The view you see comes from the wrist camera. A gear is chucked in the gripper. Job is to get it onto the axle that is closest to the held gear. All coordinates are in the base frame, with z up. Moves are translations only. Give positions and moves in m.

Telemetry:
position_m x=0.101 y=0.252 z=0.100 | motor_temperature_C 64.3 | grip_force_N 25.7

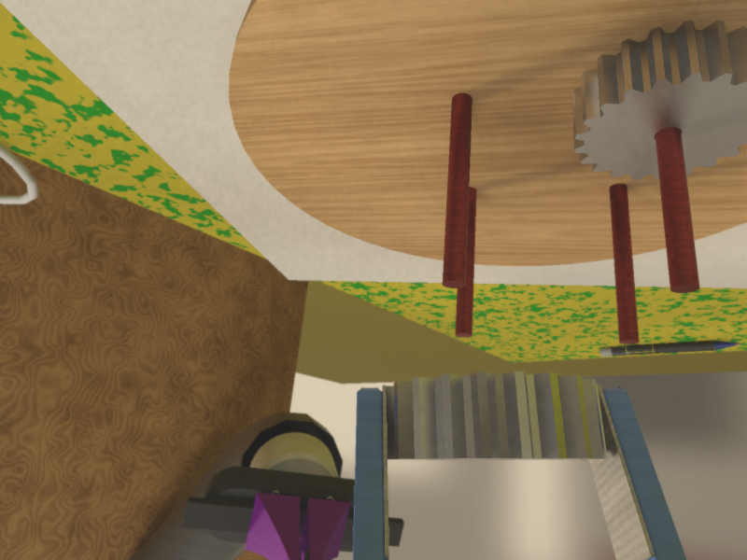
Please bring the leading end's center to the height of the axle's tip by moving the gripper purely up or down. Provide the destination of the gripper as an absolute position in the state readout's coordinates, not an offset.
x=0.101 y=0.252 z=0.076
